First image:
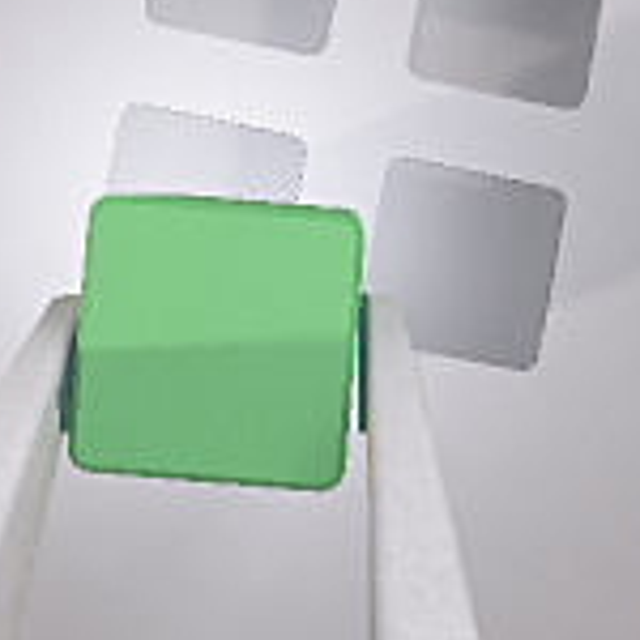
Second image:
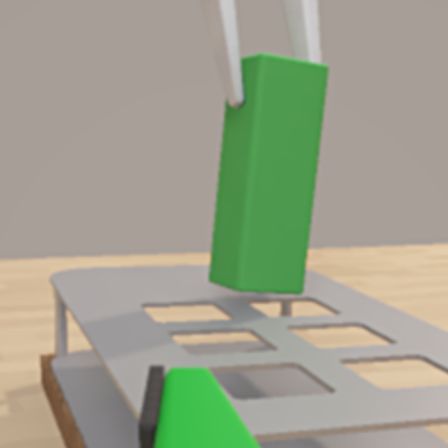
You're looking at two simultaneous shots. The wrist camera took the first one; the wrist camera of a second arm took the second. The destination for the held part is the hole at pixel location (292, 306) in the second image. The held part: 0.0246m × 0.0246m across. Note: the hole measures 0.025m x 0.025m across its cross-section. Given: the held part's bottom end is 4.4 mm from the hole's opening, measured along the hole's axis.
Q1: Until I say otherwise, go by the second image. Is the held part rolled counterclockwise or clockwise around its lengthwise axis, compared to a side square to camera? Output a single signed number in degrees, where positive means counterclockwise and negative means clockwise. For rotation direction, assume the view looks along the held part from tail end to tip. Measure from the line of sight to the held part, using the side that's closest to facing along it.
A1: 27
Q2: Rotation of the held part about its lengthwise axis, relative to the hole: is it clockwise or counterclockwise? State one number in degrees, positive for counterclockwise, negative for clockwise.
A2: 6
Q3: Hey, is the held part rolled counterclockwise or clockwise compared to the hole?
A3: counterclockwise
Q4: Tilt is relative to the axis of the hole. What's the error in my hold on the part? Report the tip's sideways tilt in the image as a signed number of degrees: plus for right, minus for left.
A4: -3°
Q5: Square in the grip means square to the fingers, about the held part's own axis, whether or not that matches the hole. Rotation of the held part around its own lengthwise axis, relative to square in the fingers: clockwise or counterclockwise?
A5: clockwise
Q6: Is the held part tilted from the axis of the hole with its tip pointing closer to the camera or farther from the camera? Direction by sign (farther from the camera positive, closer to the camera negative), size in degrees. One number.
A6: -6
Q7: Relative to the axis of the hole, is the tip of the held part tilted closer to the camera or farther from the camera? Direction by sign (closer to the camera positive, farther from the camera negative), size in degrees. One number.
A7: 6
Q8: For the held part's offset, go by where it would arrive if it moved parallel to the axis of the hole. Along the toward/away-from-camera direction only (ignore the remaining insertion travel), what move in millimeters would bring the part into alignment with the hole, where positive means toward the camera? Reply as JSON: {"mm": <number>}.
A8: {"mm": 5.1}
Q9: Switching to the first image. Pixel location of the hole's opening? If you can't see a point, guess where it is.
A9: (198, 211)
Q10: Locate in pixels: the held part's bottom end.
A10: (259, 296)
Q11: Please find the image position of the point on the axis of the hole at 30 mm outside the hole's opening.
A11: (203, 199)
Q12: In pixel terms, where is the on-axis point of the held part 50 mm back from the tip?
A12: (233, 324)
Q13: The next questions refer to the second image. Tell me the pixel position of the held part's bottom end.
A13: (254, 288)
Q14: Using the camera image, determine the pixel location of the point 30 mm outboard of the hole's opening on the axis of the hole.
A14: (297, 213)
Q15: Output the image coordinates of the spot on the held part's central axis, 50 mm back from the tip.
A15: (271, 133)
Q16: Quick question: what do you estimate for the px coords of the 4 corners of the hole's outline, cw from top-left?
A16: (243, 299), (312, 297), (344, 313), (270, 317)
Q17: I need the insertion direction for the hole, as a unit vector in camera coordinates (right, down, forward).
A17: [-0.04, 0.97, 0.25]
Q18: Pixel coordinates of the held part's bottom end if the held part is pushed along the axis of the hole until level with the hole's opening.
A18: (254, 301)
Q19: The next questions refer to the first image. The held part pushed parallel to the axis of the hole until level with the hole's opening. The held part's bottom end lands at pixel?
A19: (258, 296)
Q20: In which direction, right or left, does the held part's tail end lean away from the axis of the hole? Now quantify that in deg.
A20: left, 6°
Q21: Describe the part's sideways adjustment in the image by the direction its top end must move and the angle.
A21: Right, 6°
